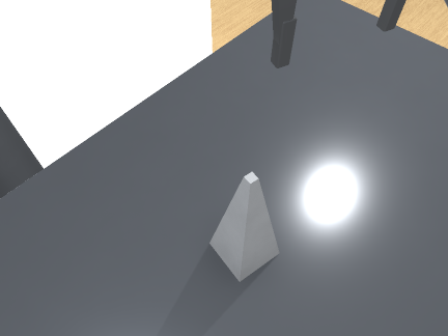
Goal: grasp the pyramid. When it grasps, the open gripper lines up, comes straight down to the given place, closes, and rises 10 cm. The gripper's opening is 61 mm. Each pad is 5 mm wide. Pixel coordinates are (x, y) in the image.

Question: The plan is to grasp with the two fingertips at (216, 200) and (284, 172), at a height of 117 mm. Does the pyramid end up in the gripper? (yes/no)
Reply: yes
